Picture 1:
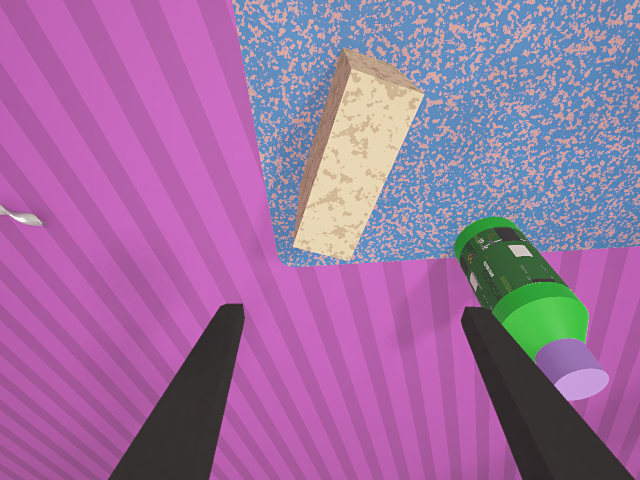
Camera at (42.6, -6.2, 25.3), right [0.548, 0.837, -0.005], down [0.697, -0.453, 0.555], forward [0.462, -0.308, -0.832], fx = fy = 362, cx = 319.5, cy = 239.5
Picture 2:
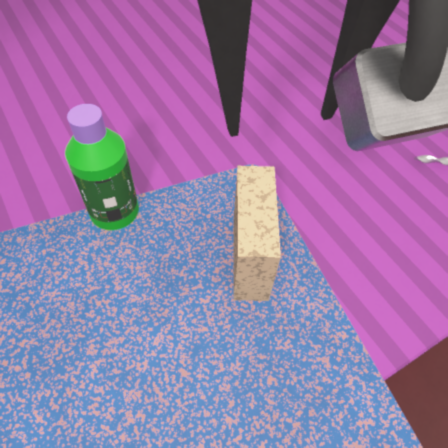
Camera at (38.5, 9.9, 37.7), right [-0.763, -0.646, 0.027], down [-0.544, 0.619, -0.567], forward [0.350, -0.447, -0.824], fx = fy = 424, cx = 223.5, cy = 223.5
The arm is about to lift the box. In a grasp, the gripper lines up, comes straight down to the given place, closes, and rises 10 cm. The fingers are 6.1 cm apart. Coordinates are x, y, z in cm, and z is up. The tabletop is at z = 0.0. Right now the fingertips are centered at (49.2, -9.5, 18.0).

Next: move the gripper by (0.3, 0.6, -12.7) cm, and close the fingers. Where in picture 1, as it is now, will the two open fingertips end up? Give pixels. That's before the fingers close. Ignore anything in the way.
(295, 150) and (402, 151)

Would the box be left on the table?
No.

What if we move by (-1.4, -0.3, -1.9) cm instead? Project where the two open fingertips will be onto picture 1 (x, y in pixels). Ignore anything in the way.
(217, 242) and (417, 245)

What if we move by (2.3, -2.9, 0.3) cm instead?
(217, 396) and (405, 398)

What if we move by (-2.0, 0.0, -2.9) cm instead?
(220, 206) and (410, 209)
